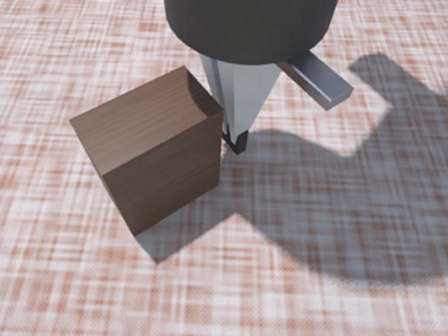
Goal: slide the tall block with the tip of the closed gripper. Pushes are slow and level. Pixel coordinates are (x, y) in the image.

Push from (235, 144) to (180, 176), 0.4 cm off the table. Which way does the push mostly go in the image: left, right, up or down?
left

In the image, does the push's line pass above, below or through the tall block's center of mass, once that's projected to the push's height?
Through it

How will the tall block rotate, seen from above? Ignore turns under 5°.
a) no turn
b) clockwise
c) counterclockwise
a
